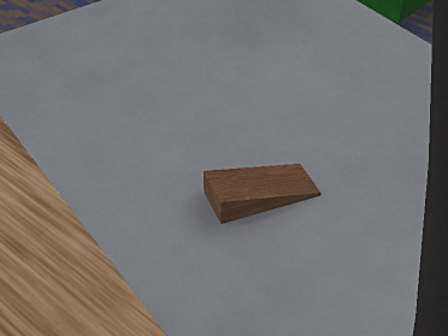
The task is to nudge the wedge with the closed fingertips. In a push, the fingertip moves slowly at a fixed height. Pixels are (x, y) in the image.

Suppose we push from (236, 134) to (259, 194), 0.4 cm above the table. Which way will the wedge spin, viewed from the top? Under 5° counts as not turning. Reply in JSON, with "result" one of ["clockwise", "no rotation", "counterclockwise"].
{"result": "clockwise"}
